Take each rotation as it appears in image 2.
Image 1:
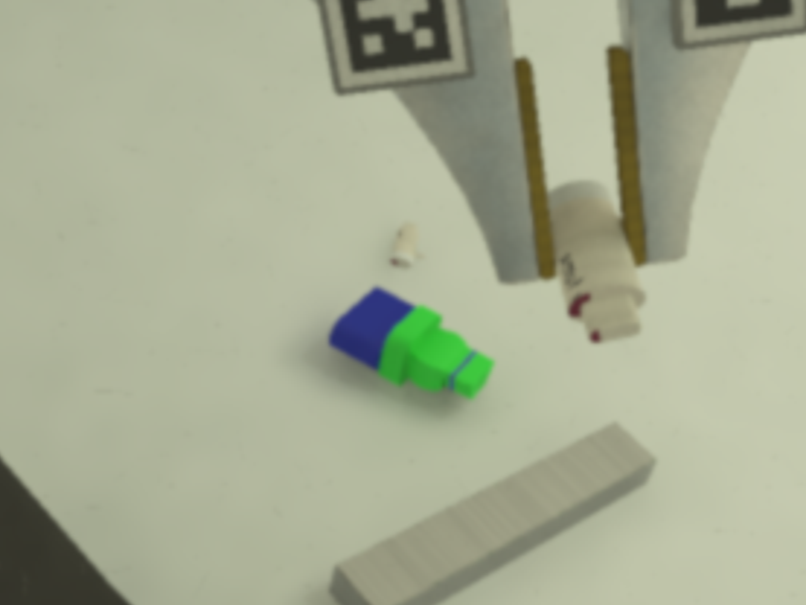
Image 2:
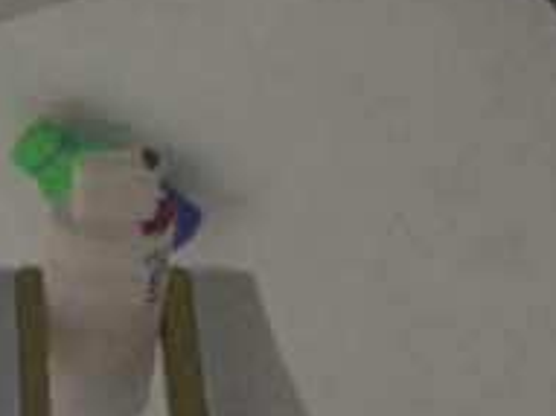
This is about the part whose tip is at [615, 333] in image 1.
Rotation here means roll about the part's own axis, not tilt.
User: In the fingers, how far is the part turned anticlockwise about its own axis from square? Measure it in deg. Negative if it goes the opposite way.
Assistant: 4.2
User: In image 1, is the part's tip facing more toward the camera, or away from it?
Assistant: Toward
